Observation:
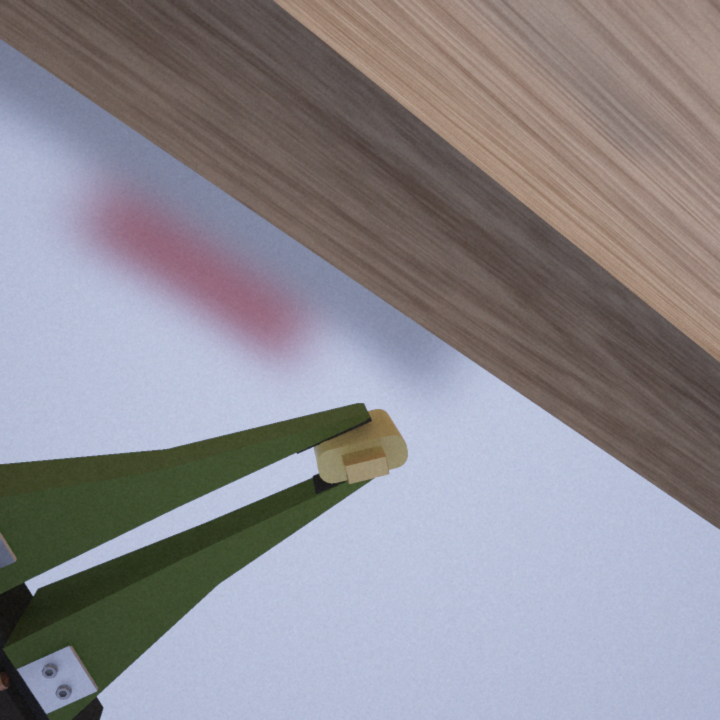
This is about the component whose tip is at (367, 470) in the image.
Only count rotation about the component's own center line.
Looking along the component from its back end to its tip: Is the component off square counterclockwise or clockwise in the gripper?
counterclockwise
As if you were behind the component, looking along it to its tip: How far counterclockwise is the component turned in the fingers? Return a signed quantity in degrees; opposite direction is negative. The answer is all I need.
11
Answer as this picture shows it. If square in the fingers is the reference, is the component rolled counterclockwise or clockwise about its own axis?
clockwise
